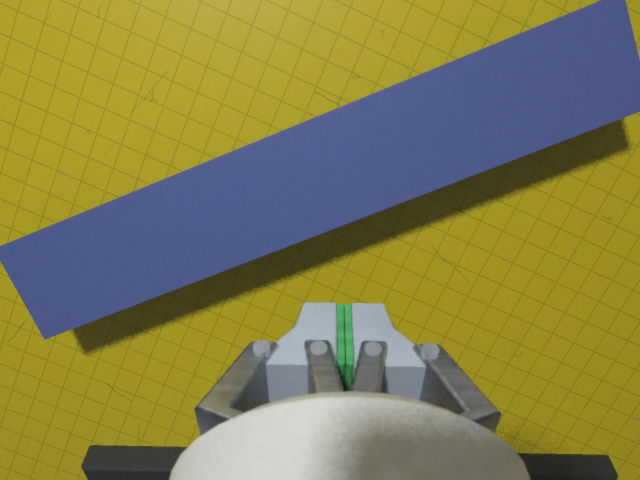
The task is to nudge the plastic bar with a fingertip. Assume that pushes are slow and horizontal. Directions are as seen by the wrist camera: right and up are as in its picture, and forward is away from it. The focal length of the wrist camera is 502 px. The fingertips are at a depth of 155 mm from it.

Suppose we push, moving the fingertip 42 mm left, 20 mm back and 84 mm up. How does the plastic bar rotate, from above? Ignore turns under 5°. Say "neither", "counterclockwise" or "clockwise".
clockwise

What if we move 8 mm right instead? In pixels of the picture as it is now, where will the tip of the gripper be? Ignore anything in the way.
[369, 325]
